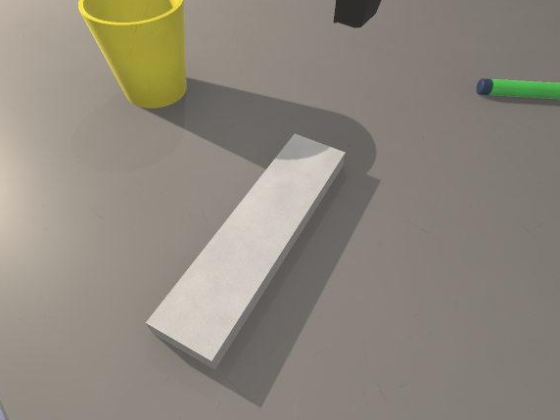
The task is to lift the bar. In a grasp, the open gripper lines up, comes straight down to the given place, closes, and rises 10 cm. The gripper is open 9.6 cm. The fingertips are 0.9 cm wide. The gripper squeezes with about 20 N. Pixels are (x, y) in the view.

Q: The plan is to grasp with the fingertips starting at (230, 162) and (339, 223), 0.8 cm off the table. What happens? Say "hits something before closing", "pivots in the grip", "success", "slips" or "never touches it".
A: success
